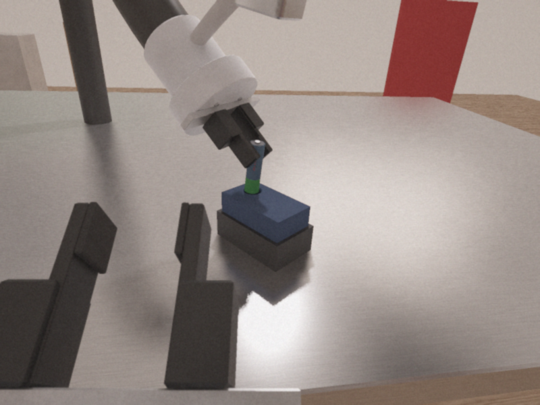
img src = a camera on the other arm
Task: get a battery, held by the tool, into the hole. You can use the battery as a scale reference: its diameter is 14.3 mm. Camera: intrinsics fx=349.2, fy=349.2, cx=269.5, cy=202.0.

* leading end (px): (251, 190)
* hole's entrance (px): (252, 190)
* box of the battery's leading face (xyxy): [244, 186, 258, 194]
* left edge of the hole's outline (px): (244, 190)
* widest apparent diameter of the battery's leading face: 15 px
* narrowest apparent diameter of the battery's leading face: 7 px
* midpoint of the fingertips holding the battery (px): (259, 159)
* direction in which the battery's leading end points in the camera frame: [-0.13, 0.84, 0.52]
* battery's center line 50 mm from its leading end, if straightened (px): (252, 141)
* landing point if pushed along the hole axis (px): (251, 191)

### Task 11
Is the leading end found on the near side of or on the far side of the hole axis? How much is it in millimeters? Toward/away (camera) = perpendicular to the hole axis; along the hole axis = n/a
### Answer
Unclear from this view: probably between 6.0 mm to the near side and 4.0 mm to the far side. A closer look or another angle would help.

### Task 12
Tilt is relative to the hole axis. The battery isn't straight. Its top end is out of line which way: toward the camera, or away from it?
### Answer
toward

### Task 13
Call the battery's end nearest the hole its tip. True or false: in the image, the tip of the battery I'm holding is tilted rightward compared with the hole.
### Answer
False

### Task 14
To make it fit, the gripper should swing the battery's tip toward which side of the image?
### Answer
Right
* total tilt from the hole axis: 6°
